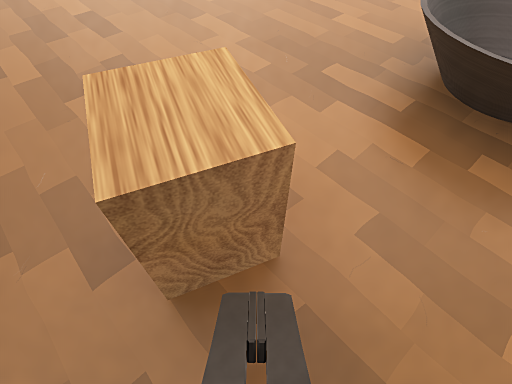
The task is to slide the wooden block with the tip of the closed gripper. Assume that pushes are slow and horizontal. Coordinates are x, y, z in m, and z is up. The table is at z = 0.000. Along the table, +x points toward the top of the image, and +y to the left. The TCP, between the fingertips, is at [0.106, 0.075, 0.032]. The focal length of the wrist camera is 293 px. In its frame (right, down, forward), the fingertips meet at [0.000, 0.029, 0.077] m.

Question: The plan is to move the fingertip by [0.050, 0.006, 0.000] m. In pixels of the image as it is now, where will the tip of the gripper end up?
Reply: [240, 162]

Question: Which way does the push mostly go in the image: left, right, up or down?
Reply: up

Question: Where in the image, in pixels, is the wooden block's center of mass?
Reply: [195, 179]

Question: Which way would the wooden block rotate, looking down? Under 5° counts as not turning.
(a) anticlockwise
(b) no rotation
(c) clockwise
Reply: a
